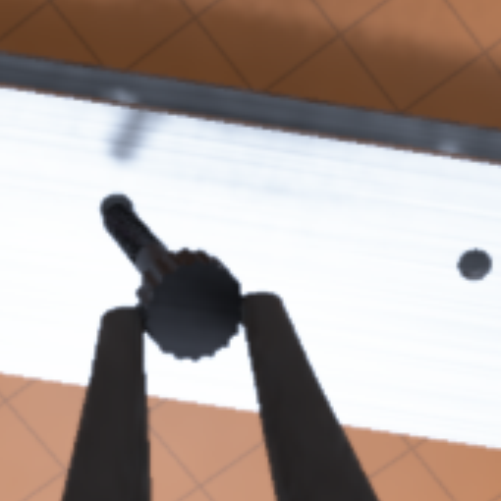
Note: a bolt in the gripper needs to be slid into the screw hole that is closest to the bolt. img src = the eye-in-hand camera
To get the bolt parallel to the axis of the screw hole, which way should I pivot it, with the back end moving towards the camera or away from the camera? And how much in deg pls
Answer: away, 3.4°
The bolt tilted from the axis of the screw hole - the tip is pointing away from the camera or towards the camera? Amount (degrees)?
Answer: away, 3.4°
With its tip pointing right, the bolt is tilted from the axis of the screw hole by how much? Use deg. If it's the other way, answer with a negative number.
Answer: -14.9
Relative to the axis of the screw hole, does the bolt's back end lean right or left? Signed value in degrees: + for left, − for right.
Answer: -14.9
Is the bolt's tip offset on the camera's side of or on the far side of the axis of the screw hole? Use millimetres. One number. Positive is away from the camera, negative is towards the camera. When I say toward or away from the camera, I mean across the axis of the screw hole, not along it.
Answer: -2.5
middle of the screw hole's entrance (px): (116, 209)
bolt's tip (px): (118, 219)
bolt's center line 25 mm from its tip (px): (185, 299)
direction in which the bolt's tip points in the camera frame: [-0.24, -0.14, 0.96]
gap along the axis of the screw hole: 9.9 mm
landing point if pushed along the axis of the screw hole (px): (119, 189)
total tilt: 15.2°
